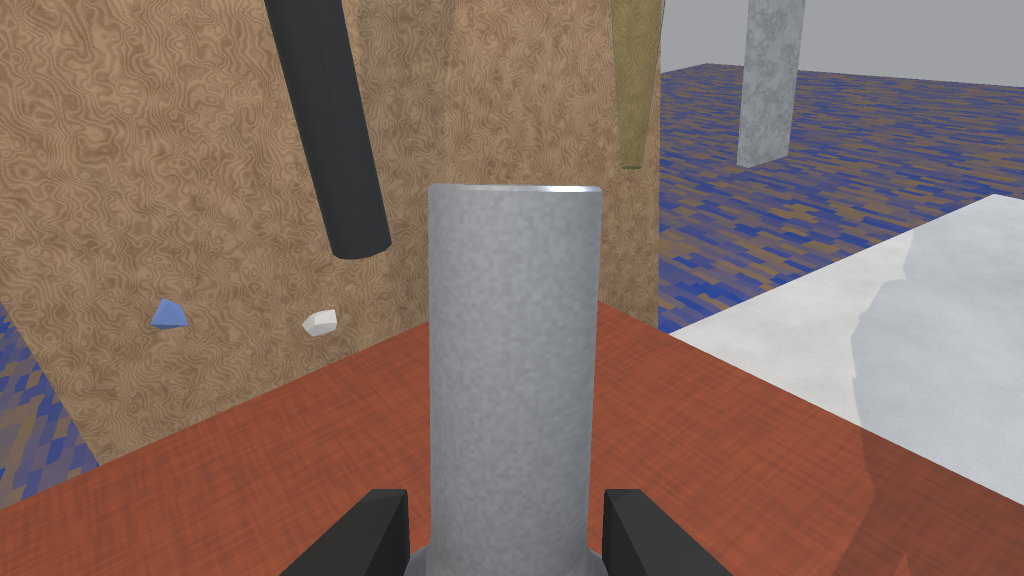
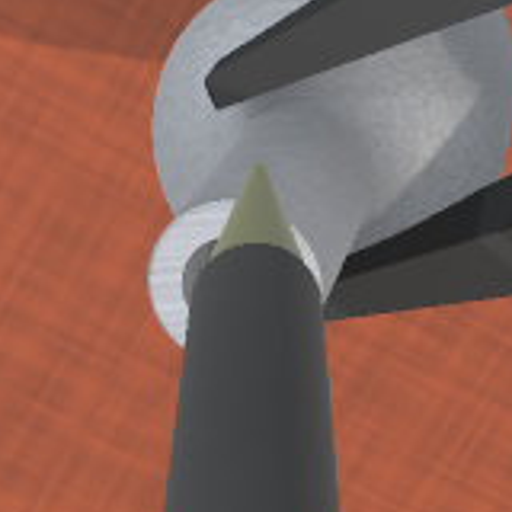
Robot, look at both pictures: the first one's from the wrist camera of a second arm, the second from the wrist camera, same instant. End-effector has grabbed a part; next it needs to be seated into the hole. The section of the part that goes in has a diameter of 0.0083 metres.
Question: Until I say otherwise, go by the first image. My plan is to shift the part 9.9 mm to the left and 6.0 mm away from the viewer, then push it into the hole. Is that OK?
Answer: Not yet. Tilt the part's rear end 2.1 deg to the right and 10.6 deg away from the viewer, pivoting on its tip. Then make that move, and push it straight in.
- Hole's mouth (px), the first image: [515, 185]
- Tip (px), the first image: [631, 167]
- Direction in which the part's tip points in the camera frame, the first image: [0.04, 0.93, 0.35]
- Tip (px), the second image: [258, 172]
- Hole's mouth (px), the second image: [233, 287]
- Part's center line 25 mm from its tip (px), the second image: [257, 258]
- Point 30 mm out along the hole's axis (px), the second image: [150, 420]
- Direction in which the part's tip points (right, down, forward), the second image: [0.00, -0.23, 0.97]
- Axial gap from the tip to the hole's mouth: 1.6 mm
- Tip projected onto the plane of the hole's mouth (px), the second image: [262, 168]
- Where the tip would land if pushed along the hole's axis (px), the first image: [630, 187]
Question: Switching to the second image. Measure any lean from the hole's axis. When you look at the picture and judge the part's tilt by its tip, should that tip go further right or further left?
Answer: The tip should go further right.
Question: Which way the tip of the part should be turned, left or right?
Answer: It should be turned to the right.
